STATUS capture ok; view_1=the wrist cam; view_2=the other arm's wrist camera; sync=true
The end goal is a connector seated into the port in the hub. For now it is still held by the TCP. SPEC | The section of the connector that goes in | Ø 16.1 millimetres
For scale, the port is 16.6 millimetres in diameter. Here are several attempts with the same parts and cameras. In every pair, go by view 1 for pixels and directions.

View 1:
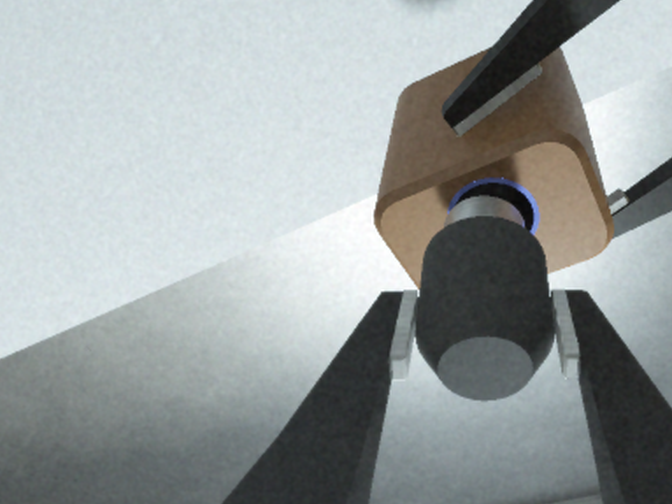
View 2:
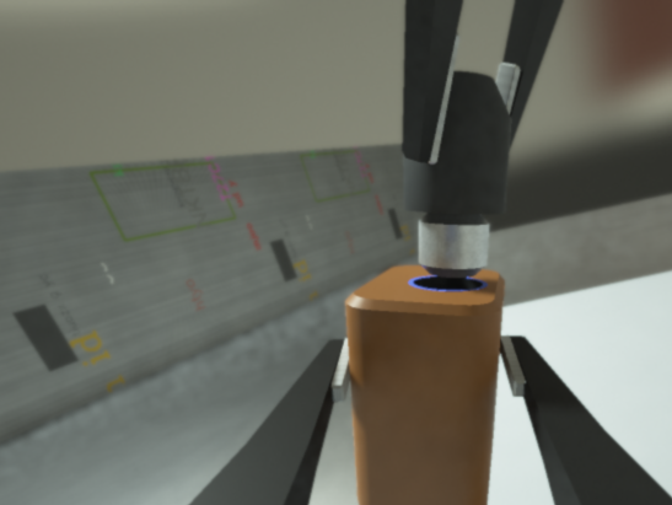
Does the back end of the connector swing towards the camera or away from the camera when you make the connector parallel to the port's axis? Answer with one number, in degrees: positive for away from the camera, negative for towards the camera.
0
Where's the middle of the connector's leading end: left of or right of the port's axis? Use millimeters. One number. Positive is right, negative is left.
-2
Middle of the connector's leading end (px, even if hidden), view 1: (484,224)
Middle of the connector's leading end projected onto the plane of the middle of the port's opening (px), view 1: (484,218)

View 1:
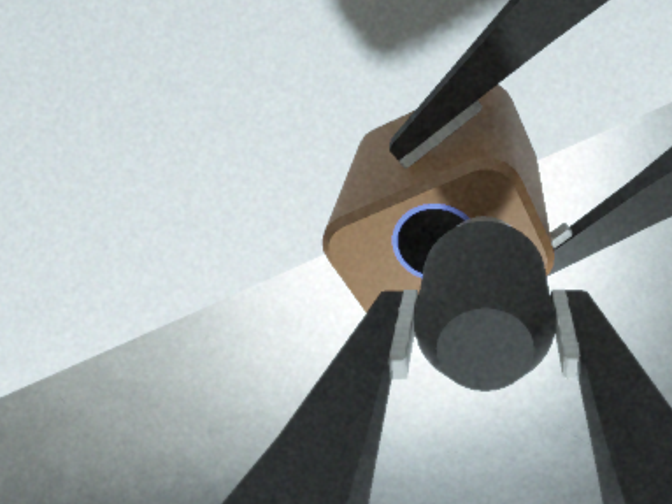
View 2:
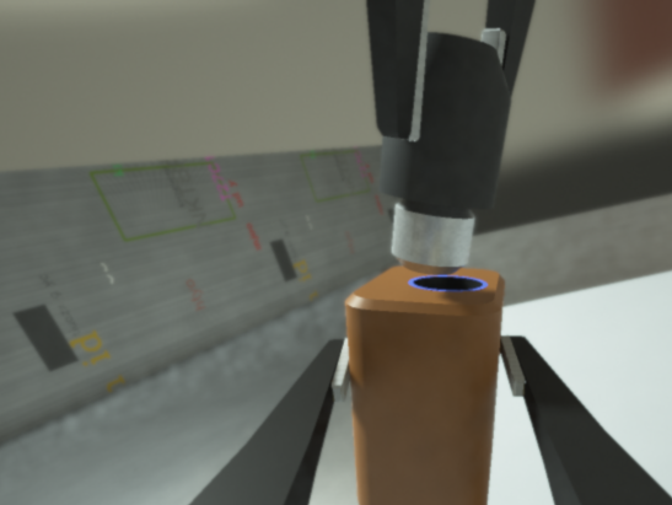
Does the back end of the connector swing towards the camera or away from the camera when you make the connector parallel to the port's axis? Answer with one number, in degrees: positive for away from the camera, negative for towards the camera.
7
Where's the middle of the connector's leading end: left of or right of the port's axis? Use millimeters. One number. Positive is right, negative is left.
10
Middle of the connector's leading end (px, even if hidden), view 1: (484,249)
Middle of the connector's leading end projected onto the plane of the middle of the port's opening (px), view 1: (484,237)

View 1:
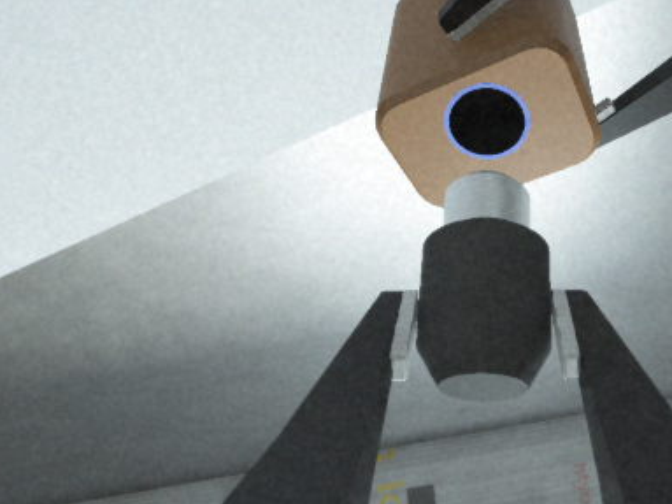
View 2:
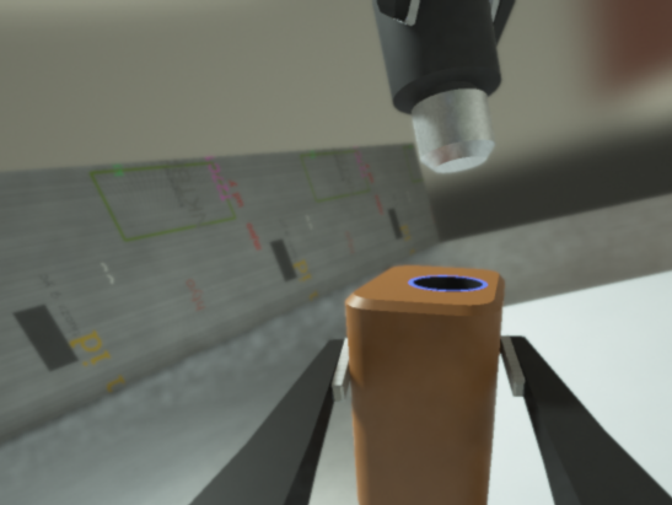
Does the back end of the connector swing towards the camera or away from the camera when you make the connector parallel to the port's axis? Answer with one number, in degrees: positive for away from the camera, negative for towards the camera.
-16
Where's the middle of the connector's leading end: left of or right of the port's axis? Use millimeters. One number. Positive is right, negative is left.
0
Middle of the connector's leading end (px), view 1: (487,188)
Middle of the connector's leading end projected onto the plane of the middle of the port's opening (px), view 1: (486,113)
